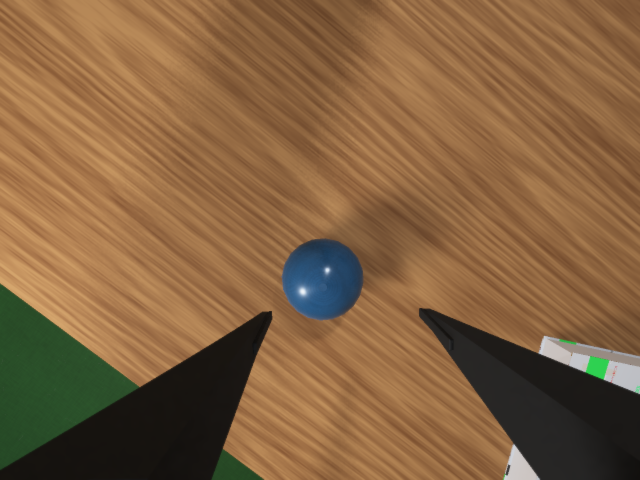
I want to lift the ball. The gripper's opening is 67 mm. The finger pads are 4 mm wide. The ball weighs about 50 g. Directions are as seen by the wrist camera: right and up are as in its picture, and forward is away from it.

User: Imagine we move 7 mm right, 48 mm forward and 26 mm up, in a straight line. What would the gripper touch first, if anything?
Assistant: Nothing

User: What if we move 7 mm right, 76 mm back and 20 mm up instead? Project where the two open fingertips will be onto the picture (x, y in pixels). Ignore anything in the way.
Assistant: (259, 297) and (526, 292)

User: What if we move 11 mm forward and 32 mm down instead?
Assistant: (275, 376) and (412, 373)

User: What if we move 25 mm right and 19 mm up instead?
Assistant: (327, 273) and (474, 270)

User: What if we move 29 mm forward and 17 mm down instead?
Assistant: (279, 335) and (404, 333)

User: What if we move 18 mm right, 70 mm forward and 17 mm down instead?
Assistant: (313, 320) and (417, 318)

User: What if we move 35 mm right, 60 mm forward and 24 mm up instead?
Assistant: (341, 256) and (449, 254)

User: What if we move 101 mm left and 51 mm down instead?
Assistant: (51, 426) and (197, 423)

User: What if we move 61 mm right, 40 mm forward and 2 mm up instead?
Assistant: (388, 297) and (506, 295)
